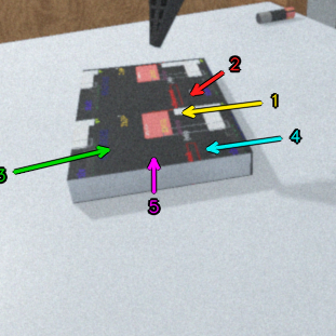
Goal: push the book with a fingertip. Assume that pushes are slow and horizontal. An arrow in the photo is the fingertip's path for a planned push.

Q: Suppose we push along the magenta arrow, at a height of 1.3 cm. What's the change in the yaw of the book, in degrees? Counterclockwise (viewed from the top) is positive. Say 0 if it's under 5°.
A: 0
